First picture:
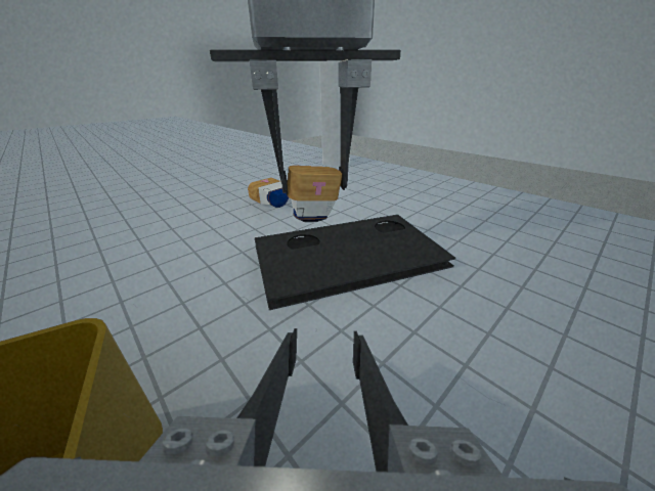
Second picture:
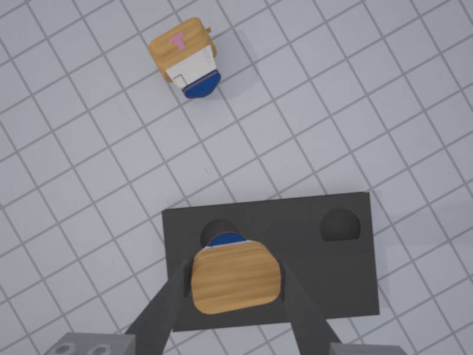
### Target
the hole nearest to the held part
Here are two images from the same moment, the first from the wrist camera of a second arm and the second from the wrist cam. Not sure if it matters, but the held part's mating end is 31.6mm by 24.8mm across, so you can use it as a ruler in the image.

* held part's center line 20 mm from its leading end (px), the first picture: (312, 200)
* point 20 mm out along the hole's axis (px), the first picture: (302, 224)
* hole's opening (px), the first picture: (303, 242)
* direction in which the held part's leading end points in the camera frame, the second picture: [-0.14, -0.03, 0.99]
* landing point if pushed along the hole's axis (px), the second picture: (228, 242)
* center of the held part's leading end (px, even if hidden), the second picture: (227, 252)
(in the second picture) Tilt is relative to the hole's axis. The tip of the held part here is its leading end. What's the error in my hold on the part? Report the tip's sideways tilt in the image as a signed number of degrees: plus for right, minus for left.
-9°
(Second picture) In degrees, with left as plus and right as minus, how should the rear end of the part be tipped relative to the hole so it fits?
+9°
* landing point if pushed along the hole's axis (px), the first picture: (310, 242)
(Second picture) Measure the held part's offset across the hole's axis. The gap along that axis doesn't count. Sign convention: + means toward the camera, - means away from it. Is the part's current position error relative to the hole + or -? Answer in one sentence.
The error is -.
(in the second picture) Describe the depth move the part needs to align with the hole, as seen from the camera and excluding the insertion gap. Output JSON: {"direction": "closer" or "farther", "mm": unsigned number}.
{"direction": "closer", "mm": 1.5}
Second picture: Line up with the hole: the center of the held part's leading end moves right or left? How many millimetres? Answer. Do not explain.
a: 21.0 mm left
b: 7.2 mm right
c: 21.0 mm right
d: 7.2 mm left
d
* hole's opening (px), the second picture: (220, 239)
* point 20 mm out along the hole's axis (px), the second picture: (218, 246)
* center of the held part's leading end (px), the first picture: (309, 220)
